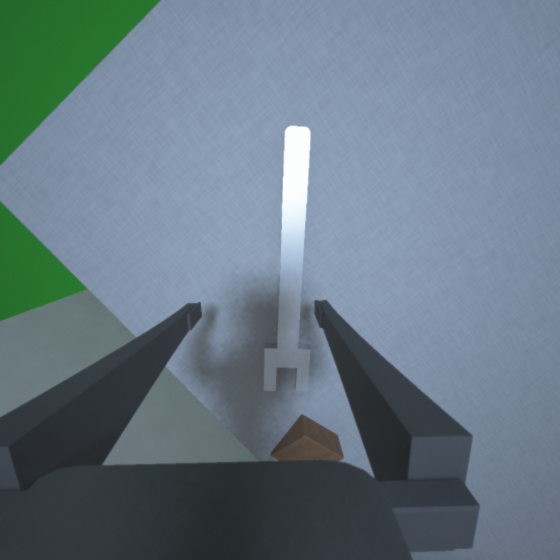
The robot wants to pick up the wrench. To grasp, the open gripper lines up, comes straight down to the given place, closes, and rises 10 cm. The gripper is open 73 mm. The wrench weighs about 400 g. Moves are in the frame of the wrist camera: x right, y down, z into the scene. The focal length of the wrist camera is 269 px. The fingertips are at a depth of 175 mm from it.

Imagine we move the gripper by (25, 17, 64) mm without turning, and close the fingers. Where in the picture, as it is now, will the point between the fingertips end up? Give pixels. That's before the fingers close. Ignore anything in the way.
(291, 319)

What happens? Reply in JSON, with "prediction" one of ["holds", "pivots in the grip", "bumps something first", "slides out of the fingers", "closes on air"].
{"prediction": "holds"}
